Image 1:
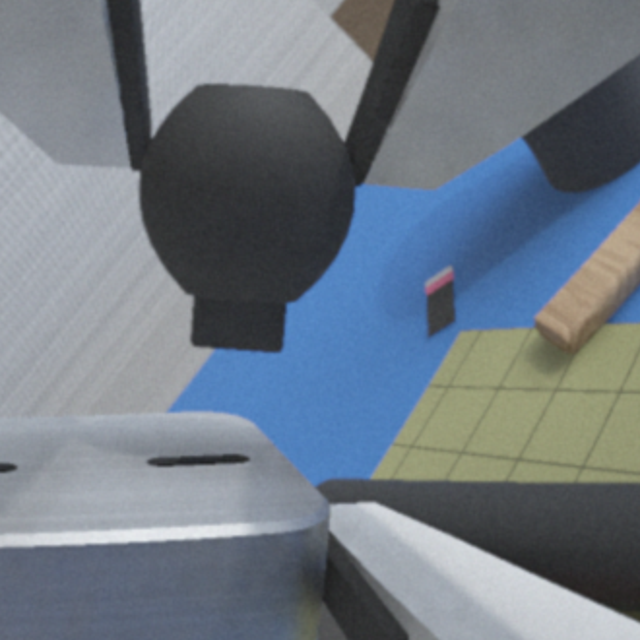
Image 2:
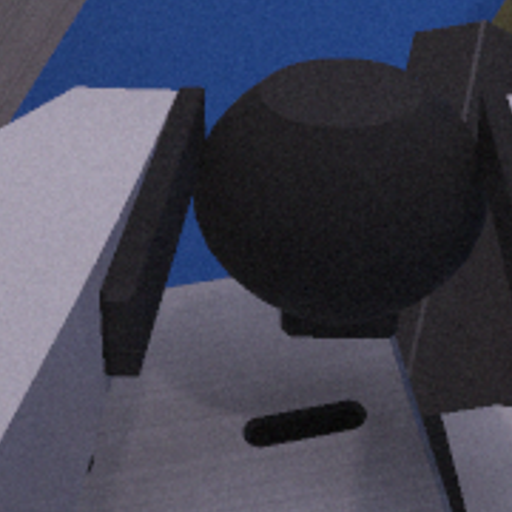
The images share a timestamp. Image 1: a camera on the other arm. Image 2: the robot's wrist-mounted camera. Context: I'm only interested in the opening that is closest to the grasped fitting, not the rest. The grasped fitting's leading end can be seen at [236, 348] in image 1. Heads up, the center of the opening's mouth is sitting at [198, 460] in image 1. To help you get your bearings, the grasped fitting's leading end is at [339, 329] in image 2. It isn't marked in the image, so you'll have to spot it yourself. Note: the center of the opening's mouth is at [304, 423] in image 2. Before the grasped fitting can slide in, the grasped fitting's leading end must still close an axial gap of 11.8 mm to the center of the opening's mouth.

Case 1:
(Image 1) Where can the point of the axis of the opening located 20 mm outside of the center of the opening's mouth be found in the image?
[203, 271]

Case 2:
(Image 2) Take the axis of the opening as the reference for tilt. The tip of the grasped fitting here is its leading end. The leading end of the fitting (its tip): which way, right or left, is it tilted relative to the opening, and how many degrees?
Left, 3°

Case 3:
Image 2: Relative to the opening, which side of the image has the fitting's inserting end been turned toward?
Left

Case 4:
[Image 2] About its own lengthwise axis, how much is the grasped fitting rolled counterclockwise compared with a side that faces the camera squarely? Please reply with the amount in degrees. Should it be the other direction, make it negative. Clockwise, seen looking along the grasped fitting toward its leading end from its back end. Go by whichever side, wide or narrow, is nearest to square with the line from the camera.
0

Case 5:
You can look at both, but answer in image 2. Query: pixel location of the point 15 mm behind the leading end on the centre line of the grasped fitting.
[340, 208]

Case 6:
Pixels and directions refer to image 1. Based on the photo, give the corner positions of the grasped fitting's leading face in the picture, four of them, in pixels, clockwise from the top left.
[193, 343], [279, 350], [280, 353], [192, 347]

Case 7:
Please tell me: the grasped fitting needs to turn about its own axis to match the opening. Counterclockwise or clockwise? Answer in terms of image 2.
Counterclockwise

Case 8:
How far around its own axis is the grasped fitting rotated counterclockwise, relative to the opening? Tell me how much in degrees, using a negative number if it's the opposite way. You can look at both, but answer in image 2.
-13

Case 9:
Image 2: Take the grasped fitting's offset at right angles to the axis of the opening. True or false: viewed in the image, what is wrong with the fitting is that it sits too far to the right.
True

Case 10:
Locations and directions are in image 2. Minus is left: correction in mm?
-4 mm

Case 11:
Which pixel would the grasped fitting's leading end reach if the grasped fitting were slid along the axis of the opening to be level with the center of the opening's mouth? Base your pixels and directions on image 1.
[232, 456]

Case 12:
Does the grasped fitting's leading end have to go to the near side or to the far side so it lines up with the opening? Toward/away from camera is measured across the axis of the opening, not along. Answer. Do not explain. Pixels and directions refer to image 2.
Near side

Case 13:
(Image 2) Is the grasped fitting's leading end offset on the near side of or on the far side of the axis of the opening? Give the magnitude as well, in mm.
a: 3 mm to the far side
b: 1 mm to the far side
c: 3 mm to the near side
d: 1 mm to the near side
b

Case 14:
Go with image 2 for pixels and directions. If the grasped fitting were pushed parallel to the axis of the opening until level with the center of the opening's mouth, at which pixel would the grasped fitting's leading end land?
[345, 406]

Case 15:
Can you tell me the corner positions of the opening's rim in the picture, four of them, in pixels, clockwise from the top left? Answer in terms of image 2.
[247, 424], [356, 403], [361, 422], [252, 444]
